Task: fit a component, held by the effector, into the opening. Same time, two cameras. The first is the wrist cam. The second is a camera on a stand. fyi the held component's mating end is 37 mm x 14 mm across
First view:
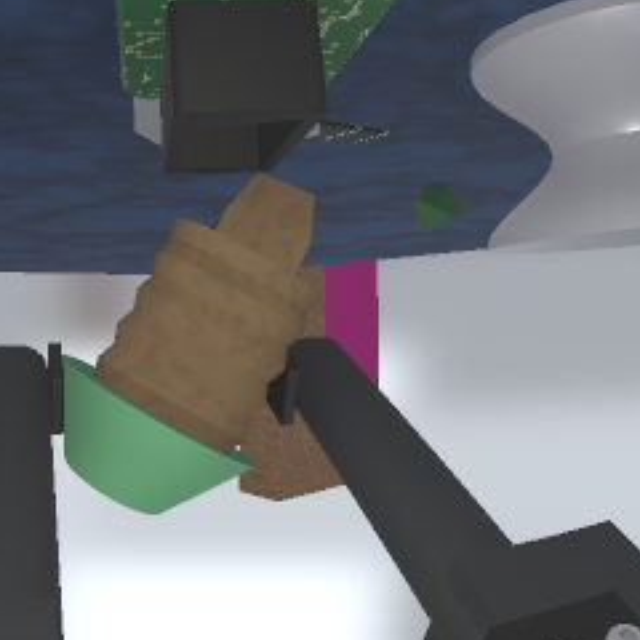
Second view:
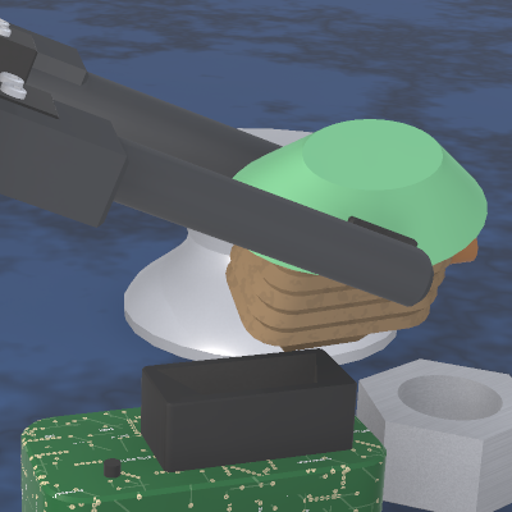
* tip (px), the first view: [274, 196]
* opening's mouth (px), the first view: [232, 149]
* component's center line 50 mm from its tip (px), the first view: [135, 445]
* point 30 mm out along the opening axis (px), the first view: [238, 346]
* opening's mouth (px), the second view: [249, 374]
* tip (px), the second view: [314, 329]
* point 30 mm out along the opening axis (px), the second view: [255, 245]
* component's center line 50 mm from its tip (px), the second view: [364, 180]
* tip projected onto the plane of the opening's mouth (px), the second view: [313, 348]
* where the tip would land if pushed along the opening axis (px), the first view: [273, 170]
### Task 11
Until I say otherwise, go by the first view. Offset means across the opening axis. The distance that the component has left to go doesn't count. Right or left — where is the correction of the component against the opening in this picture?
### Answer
Left
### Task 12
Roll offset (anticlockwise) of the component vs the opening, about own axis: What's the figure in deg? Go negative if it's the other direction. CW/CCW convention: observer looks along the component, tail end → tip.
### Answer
0
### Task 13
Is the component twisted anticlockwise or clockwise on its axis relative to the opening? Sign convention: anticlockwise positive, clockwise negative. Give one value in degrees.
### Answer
0
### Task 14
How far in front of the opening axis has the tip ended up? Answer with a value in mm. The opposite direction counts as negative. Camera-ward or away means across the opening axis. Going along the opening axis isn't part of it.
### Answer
-20.7
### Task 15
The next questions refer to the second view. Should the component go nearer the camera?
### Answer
Yes
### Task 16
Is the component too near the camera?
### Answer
No
